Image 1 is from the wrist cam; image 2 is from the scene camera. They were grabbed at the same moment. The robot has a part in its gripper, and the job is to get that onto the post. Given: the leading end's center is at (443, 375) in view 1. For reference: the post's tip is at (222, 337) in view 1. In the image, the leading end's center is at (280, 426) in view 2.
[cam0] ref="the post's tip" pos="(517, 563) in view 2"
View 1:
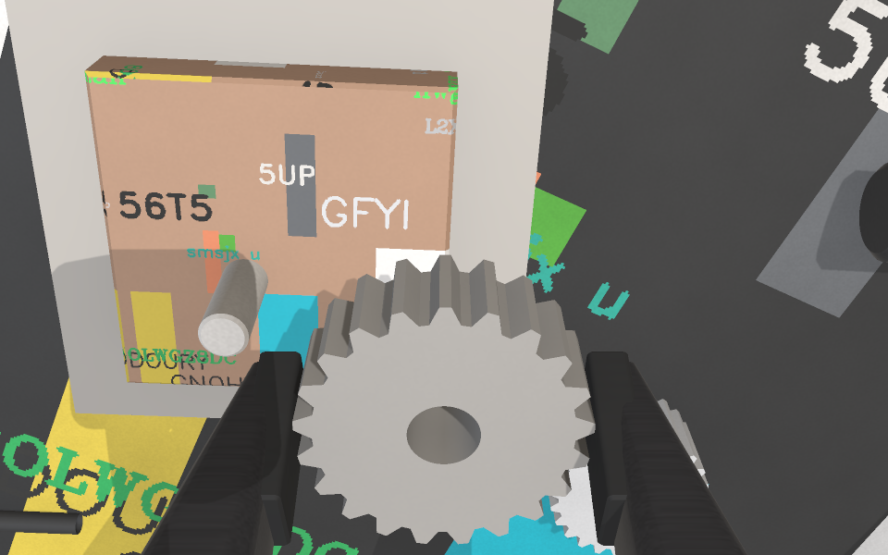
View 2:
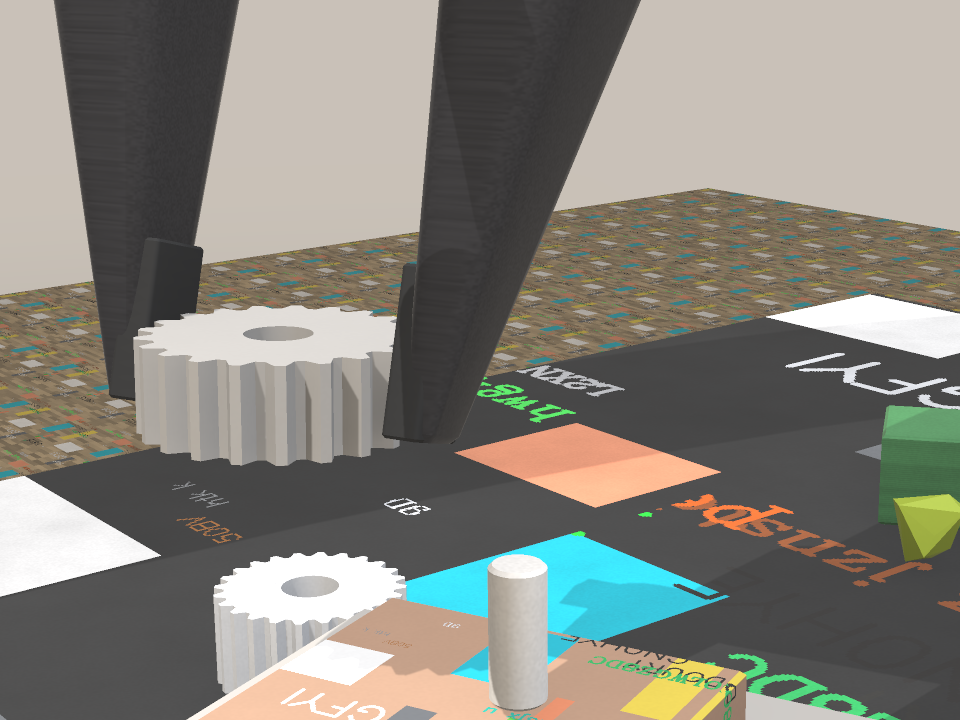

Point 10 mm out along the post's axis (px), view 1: (211, 366)
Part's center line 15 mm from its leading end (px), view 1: (443, 433)
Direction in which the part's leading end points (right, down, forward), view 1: [0.00, -0.50, 0.87]
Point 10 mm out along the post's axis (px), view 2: (517, 504)
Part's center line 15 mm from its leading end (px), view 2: (278, 337)
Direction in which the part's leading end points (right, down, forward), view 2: [-0.01, 0.97, 0.23]
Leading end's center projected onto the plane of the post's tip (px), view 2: (284, 532)
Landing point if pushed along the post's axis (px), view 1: (443, 319)
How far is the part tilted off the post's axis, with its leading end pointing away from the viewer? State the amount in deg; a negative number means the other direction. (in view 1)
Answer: -2
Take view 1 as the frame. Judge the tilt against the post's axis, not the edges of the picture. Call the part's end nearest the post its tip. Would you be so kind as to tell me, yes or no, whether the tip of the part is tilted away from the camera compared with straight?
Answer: No
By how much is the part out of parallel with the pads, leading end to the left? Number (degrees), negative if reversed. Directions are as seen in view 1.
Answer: 0
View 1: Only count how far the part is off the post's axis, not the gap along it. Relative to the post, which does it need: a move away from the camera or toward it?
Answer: away
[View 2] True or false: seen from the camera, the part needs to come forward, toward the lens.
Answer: True
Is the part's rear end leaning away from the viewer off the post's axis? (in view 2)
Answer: Yes
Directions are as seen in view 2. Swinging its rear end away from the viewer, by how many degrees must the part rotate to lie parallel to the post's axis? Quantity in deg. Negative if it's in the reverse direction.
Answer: -2
